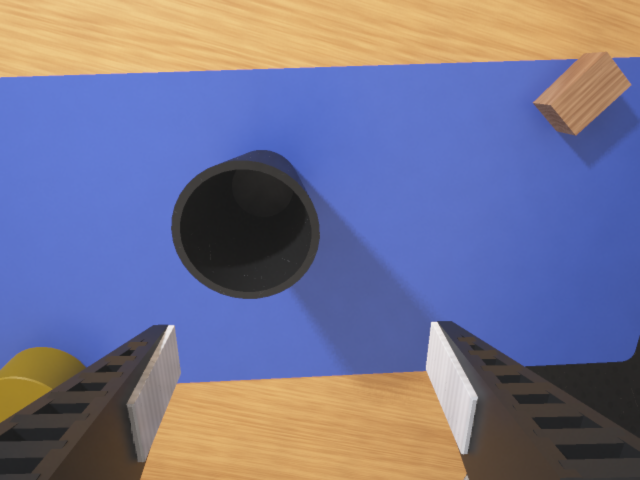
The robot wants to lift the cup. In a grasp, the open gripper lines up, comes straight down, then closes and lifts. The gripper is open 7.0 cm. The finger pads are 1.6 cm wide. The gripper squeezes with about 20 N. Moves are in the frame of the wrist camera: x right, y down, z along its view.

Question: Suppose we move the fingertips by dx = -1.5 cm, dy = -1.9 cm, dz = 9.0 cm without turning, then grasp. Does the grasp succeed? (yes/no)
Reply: no
